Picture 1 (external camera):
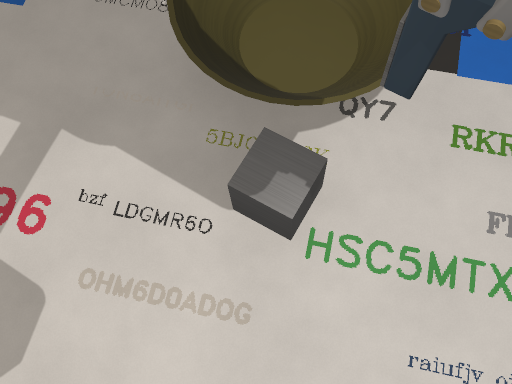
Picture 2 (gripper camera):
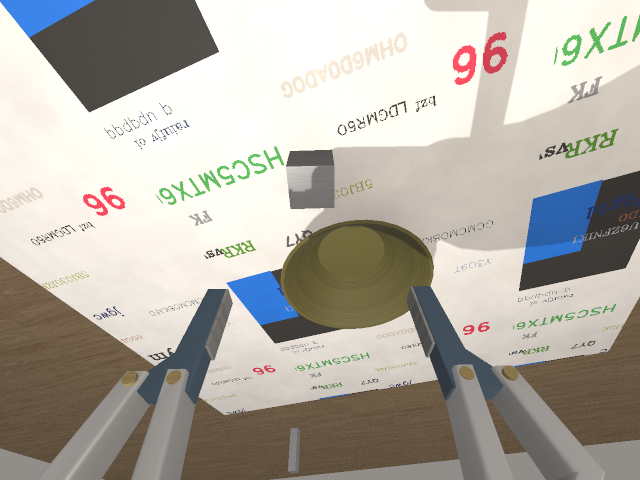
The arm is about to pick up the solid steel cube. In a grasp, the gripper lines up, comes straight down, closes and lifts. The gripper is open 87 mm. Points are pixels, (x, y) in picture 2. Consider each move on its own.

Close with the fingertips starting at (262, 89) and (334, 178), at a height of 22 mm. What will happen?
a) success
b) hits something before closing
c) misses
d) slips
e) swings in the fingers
b

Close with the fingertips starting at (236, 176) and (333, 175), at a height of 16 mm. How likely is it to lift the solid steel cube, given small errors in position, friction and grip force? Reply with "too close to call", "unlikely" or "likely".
too close to call

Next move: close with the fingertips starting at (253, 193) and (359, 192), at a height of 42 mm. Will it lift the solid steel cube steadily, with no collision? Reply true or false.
false
